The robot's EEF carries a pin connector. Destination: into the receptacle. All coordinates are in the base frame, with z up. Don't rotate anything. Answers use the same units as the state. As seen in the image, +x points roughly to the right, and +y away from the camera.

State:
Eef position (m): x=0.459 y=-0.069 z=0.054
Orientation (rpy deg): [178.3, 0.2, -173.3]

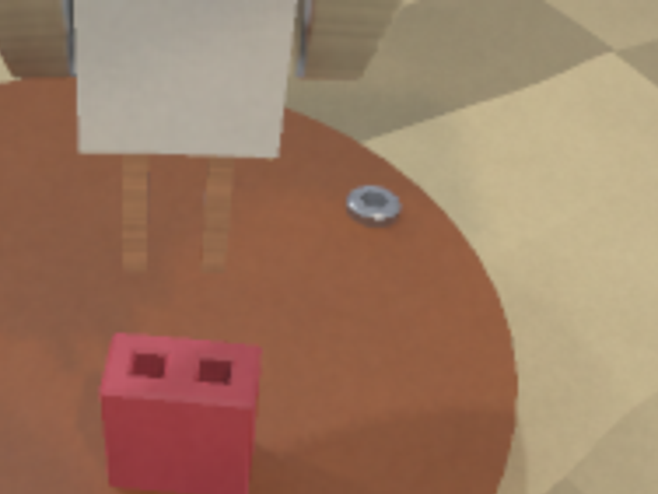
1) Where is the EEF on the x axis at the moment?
0.459 m
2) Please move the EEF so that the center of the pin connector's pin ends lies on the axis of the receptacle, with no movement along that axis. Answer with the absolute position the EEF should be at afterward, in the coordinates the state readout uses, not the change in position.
x=0.459 y=-0.066 z=0.054
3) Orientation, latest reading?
[178.3, 0.2, -173.3]
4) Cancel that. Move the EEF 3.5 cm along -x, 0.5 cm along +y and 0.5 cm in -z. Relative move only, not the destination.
x=-0.035 y=0.005 z=-0.005
